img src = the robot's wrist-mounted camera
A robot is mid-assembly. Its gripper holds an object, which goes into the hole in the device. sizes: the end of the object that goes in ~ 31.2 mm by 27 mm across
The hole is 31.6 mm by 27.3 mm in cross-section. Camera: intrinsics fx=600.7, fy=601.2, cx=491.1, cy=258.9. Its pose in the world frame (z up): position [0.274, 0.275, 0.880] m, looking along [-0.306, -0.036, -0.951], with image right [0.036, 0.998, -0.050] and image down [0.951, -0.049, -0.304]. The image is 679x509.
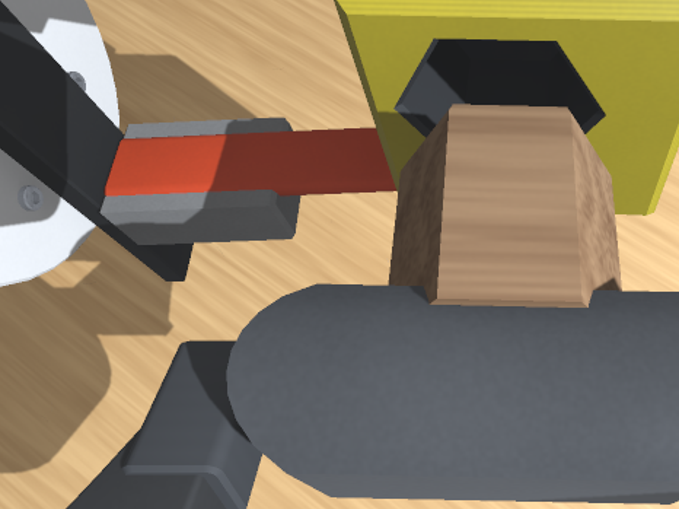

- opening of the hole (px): (498, 111)
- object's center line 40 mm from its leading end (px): (504, 440)
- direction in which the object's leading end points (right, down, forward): [0.02, -0.88, 0.47]
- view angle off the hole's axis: 49°
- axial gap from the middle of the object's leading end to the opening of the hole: 0.0109 m
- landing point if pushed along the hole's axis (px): (510, 108)

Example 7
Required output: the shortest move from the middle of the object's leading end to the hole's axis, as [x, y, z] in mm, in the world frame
[-0.1, -2.0, -0.8]

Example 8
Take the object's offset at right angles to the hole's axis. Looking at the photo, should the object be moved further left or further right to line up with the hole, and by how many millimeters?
Further left, 1.9 mm

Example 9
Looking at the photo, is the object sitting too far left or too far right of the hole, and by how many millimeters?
Too far right, 1.9 mm

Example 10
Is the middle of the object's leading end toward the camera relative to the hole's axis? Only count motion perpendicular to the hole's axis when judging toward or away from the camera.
yes

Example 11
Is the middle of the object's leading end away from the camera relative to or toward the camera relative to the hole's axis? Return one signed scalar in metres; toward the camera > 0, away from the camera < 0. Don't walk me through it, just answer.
+0.0010

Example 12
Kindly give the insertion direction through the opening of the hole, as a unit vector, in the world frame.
[-0.98, 0.11, -0.16]

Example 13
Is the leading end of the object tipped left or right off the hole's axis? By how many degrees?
left, 4°

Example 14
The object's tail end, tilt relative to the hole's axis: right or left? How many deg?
right, 4°

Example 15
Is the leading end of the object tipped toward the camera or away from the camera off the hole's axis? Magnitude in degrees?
away, 1°

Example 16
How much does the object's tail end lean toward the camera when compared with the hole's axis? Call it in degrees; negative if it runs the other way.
+1

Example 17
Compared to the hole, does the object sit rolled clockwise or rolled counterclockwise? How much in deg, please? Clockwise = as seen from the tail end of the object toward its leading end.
clockwise, 4°

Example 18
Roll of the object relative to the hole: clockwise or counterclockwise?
clockwise

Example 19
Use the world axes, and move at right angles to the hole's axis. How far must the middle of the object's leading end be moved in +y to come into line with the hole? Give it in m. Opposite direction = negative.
-0.0020
